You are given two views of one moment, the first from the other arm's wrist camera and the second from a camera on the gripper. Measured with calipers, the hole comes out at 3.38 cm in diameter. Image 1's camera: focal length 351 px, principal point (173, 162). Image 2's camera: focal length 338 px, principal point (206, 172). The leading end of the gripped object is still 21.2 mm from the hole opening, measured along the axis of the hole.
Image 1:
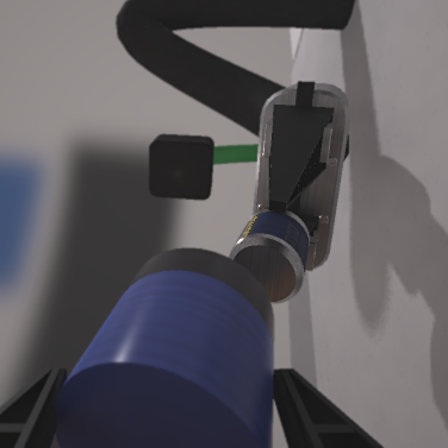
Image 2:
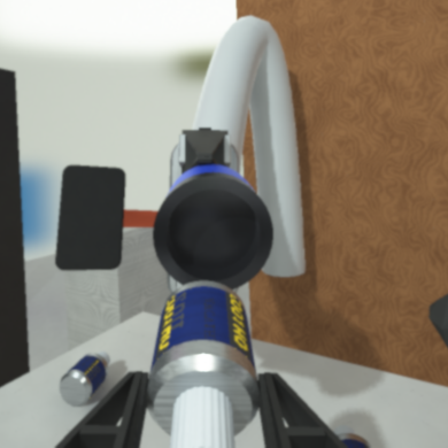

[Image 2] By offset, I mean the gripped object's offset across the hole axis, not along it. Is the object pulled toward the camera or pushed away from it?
pushed

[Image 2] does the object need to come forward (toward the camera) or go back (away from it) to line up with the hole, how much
forward, 17.2 mm

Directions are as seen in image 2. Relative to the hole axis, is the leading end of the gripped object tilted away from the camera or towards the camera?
Towards

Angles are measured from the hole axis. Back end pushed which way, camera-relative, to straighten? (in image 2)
Toward the camera.

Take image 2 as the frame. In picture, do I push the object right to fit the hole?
Yes

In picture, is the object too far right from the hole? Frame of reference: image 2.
No
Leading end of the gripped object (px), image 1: (262, 273)
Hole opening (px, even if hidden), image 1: (198, 313)
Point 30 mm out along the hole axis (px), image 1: (215, 260)
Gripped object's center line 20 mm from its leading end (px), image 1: (273, 246)
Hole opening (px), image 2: (213, 235)
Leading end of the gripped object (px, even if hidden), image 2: (203, 313)
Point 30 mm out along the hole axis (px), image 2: (215, 270)
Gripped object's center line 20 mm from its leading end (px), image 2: (203, 368)
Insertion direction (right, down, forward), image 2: [-0.01, -0.13, 0.99]
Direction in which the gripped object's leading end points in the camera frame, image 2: [0.00, -0.28, 0.96]
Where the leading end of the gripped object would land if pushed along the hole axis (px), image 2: (204, 281)
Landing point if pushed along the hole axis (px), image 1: (259, 316)

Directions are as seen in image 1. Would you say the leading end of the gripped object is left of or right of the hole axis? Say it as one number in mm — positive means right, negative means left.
16.9

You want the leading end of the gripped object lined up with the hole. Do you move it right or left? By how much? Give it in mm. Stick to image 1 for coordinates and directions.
16.9 mm left
